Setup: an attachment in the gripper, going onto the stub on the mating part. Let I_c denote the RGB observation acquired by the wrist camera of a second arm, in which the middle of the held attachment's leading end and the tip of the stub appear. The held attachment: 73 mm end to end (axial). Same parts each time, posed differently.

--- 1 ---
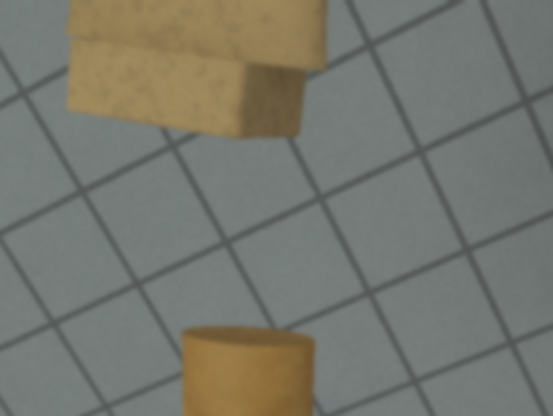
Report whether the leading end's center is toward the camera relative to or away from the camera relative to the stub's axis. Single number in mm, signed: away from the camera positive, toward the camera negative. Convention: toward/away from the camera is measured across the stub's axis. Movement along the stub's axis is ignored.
-2.2

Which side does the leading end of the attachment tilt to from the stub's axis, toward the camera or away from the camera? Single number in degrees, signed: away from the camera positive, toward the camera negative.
+1

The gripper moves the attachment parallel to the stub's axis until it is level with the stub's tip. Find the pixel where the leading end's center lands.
(185, 338)

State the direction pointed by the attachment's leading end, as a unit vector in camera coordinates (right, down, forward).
[-0.12, 0.94, 0.33]

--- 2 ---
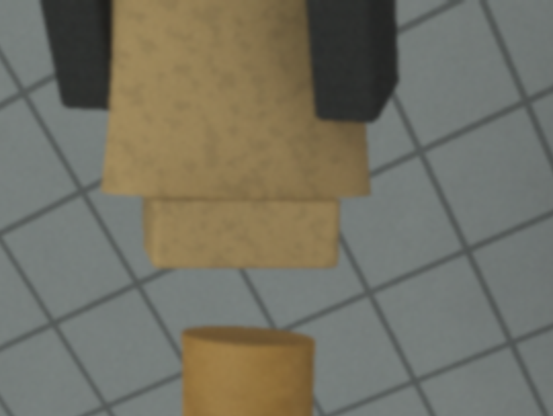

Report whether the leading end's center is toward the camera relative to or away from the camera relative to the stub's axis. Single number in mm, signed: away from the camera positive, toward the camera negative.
+6.0

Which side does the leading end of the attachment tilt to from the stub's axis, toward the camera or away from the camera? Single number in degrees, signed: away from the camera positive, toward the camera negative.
0

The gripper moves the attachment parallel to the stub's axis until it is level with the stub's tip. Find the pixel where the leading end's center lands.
(237, 326)

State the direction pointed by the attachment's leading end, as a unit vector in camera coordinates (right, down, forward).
[-0.03, 0.95, 0.32]

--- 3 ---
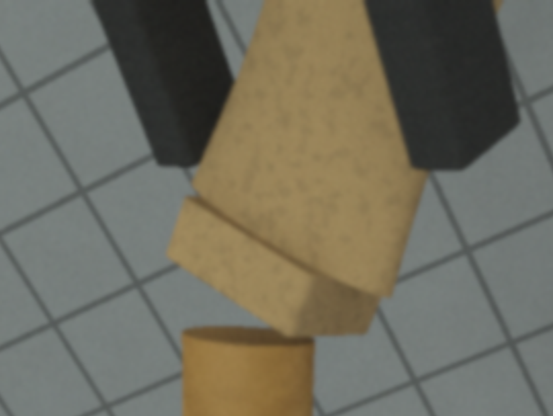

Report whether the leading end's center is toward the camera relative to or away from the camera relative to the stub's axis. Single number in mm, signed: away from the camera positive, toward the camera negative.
+3.5

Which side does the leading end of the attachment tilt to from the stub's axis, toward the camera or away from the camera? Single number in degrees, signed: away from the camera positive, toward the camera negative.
+7

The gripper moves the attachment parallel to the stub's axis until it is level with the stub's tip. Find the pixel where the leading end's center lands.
(265, 330)

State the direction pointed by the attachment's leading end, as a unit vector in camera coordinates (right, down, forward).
[-0.35, 0.85, 0.40]

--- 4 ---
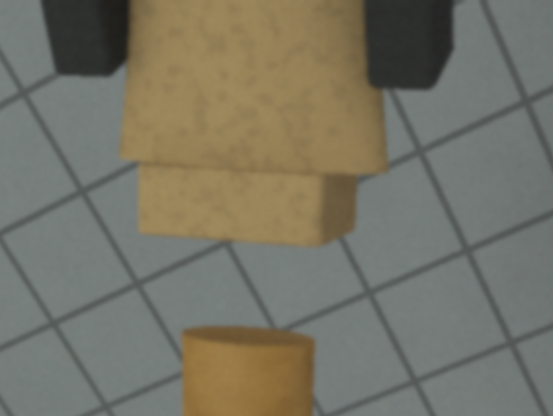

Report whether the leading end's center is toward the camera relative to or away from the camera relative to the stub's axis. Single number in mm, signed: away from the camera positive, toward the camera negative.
0.0

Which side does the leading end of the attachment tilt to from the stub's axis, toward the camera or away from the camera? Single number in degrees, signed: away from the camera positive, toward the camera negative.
0

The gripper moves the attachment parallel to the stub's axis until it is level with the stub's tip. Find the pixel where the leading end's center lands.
(247, 335)

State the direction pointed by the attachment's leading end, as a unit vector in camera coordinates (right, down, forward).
[-0.03, 0.95, 0.32]

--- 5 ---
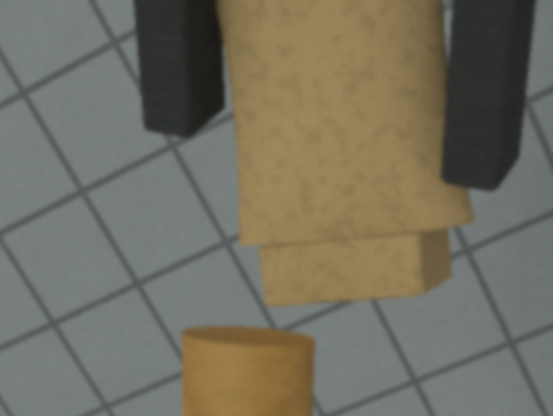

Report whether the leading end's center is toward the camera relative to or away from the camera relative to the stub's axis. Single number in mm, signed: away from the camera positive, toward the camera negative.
+20.9

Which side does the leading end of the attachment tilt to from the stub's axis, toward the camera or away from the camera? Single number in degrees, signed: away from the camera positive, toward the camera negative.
-3

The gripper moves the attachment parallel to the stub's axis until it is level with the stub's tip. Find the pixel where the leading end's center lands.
(359, 308)

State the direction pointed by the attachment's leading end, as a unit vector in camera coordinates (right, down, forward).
[0.12, 0.95, 0.27]

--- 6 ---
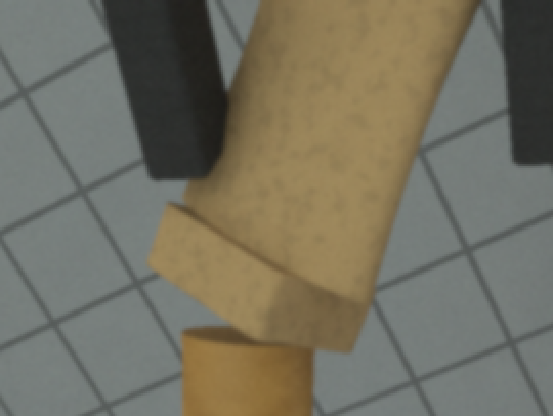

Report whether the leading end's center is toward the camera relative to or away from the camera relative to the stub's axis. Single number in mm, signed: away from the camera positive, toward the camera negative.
-5.8

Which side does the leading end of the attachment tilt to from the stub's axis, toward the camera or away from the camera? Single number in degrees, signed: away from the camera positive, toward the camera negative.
+2

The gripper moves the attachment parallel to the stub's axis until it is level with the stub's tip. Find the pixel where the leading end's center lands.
(247, 345)

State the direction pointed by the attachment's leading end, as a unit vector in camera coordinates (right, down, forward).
[-0.36, 0.88, 0.33]

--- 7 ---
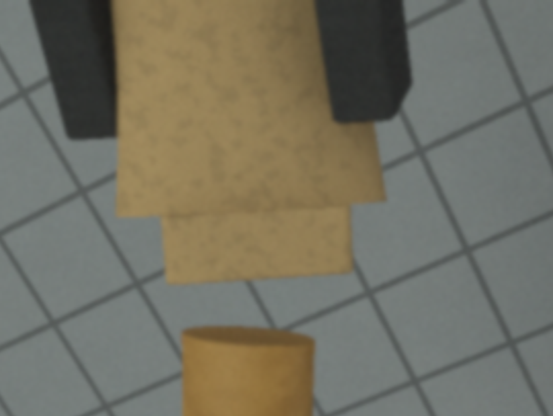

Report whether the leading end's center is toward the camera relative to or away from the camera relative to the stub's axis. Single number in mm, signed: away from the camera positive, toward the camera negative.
+4.7

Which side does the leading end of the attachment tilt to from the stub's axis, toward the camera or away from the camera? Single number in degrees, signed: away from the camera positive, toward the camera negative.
-5

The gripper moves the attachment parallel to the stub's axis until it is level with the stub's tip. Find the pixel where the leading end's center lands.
(255, 328)

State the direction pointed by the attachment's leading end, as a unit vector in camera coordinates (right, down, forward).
[0.05, 0.97, 0.25]

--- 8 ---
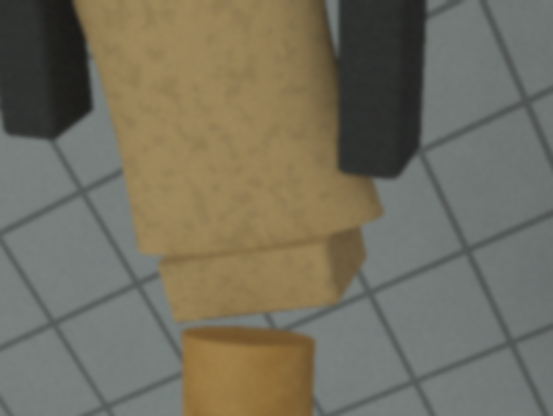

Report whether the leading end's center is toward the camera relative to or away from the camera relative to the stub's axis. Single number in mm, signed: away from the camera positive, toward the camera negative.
+10.5

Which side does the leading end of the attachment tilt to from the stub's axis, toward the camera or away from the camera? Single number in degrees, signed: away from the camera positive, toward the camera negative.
+9

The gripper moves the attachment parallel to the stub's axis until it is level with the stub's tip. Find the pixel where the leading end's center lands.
(271, 320)

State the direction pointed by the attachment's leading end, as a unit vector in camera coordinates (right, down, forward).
[0.22, 0.86, 0.47]
